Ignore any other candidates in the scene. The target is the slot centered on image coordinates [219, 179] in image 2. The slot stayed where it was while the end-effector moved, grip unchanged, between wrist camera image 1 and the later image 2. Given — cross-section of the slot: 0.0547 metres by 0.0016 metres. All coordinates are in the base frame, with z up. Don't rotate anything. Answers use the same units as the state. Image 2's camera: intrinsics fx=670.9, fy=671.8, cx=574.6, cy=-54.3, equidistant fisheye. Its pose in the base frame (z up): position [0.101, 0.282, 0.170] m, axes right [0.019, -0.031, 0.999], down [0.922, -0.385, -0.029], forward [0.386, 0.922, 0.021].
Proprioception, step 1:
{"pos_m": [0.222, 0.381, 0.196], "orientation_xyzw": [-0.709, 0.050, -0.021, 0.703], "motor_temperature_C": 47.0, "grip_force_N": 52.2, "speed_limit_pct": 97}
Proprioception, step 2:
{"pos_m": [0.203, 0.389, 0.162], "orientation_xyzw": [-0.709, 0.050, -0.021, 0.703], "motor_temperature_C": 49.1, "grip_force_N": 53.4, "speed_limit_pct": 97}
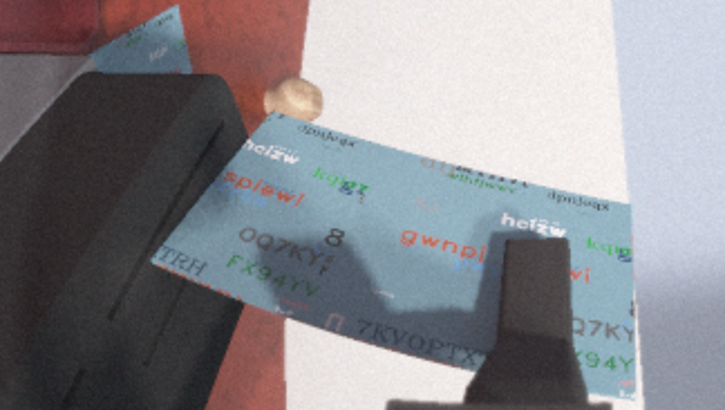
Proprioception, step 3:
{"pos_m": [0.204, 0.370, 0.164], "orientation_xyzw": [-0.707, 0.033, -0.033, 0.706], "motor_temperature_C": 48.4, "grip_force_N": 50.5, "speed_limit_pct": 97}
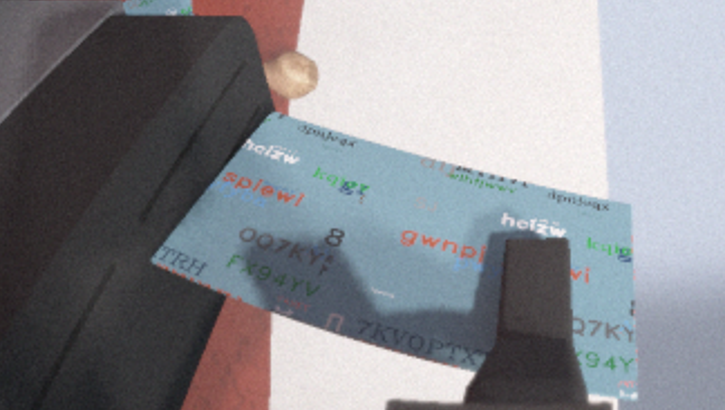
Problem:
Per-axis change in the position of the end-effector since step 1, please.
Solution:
[-0.018, -0.011, -0.032]
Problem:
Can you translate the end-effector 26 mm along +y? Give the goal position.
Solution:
[0.204, 0.396, 0.164]
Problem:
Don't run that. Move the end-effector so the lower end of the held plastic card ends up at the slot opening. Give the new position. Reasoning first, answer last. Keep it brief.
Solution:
Now at [0.204, 0.370, 0.164]
Move by [0.005, 0.004, -0.003]
x: 0.204 + 0.005 = 0.209
y: 0.370 + 0.004 = 0.374
z: 0.164 - 0.003 = 0.161
Answer: [0.209, 0.374, 0.161]
